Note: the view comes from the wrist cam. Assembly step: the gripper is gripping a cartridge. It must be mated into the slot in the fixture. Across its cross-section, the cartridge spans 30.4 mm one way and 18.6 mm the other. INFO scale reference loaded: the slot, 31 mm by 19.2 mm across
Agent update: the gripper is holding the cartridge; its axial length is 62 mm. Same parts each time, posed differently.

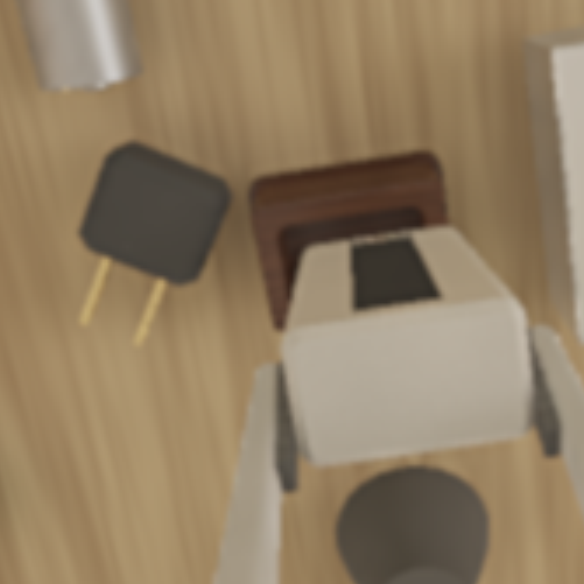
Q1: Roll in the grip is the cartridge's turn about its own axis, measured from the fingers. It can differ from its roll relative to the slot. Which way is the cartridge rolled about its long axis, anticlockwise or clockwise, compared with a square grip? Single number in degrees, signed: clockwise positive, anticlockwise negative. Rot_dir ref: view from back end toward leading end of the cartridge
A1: 0
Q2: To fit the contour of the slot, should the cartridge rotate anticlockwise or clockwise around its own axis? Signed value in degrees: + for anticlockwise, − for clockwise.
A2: 0
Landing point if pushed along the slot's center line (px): (381, 259)
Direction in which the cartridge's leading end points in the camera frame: [-0.02, -0.23, 0.97]

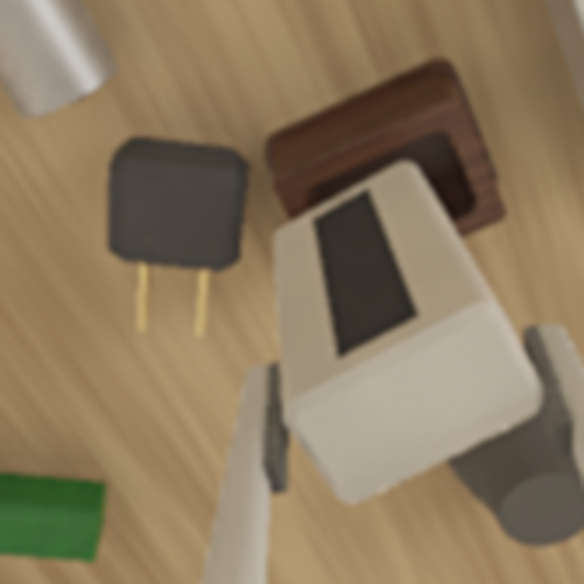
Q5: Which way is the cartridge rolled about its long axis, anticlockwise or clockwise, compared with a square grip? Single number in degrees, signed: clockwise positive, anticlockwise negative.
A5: -20
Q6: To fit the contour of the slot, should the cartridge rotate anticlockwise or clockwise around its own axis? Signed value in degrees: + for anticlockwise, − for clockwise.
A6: -4
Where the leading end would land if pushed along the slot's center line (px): (358, 217)
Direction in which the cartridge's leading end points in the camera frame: [-0.11, -0.42, 0.90]

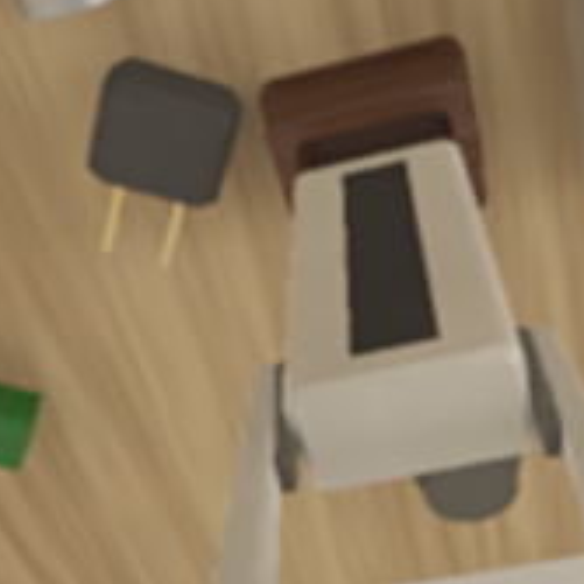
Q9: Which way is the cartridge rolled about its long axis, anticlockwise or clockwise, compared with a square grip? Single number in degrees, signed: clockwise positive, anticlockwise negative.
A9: -6
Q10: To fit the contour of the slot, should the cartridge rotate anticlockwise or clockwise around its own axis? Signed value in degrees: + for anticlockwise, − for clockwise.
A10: 0
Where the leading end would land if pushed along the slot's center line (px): (379, 170)
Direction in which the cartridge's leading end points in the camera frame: [-0.04, -0.56, 0.83]

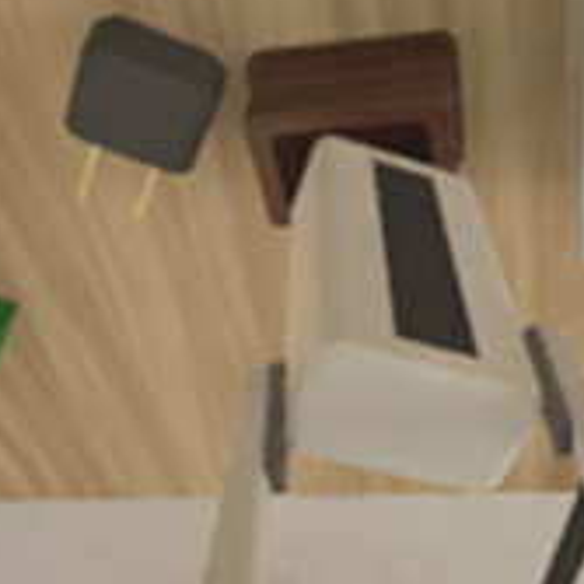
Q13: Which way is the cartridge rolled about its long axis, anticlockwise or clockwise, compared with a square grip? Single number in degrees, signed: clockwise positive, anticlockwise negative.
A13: 28
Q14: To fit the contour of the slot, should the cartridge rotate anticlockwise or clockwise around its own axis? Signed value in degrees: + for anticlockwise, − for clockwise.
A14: 28
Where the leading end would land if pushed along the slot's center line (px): (383, 160)
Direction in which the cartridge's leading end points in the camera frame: [-0.04, -0.56, 0.83]

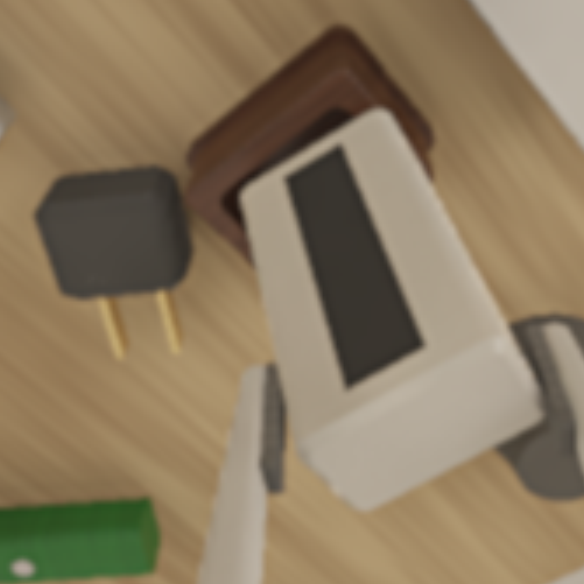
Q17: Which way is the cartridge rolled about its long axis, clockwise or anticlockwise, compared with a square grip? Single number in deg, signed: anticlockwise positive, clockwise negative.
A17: 21
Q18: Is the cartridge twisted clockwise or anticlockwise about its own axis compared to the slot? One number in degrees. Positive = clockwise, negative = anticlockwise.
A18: 10
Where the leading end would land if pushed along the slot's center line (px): (332, 173)
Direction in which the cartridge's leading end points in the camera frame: [-0.22, -0.62, 0.75]

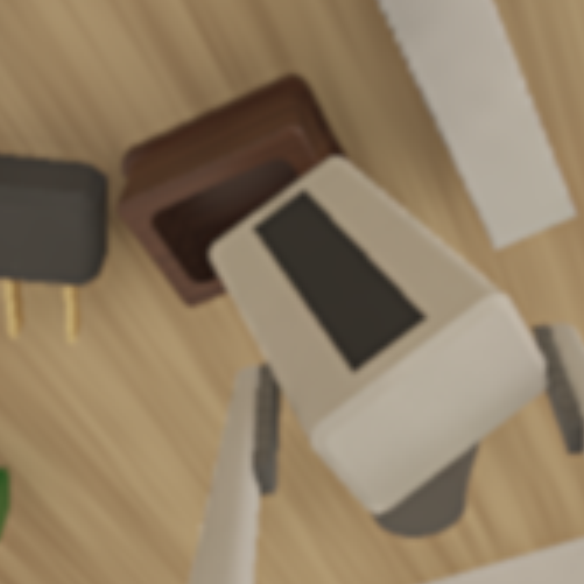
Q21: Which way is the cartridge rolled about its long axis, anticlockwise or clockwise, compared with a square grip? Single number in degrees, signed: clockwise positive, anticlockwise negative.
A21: -23
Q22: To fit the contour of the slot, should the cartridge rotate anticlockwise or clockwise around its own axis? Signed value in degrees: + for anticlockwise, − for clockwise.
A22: -5
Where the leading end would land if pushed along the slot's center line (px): (297, 208)
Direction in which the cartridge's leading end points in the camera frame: [-0.35, -0.42, 0.84]

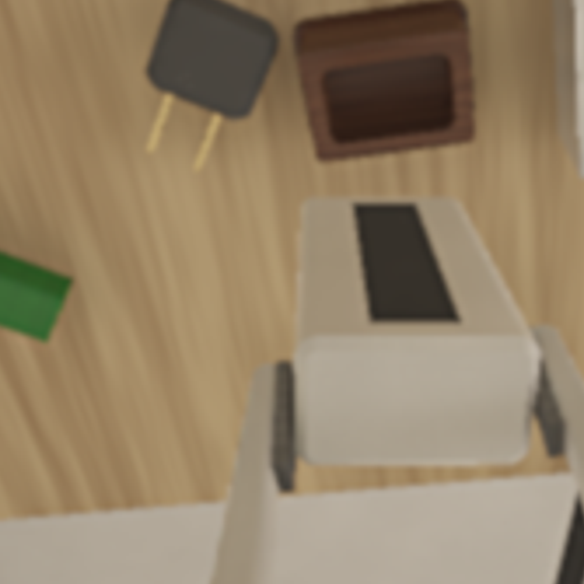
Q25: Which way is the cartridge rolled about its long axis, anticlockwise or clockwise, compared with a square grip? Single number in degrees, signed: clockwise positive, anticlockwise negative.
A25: 10
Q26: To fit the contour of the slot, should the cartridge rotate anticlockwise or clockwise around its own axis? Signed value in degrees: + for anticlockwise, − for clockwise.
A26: 10
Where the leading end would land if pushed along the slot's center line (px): (372, 126)
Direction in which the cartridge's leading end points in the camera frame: [-0.05, -0.39, 0.92]
